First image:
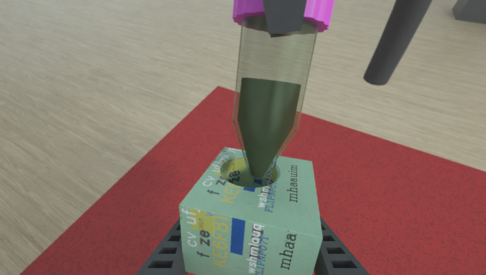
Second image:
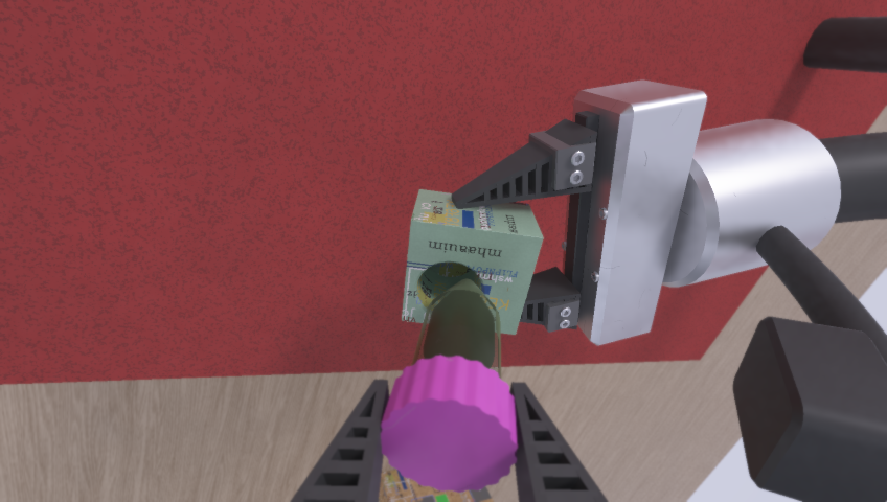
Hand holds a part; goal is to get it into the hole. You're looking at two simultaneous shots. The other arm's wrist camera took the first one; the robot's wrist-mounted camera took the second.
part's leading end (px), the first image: (257, 175)
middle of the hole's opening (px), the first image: (249, 168)
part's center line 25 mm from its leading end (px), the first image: (265, 121)
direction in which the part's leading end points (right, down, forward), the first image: [-0.11, 0.94, 0.31]
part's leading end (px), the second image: (466, 285)
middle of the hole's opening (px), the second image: (449, 291)
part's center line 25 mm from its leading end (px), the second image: (462, 323)
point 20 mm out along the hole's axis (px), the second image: (447, 322)
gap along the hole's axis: 1.3 mm
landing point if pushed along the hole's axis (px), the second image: (466, 284)
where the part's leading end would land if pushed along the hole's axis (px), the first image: (256, 178)

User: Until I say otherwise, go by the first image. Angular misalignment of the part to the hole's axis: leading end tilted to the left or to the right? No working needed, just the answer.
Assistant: left

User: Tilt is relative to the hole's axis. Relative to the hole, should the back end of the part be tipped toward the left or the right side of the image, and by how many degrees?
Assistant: Toward the left side, 2 degrees

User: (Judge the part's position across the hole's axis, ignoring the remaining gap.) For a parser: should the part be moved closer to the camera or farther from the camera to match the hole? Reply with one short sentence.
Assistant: It should be moved farther from the camera.

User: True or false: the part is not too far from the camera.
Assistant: True

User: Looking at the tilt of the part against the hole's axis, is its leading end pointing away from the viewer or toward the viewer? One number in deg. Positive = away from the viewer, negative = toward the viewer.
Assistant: -5

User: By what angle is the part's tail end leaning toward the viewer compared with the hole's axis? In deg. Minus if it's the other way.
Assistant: -5

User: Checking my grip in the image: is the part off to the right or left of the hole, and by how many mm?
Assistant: Right, 3.9 mm

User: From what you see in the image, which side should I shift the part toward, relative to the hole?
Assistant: The left
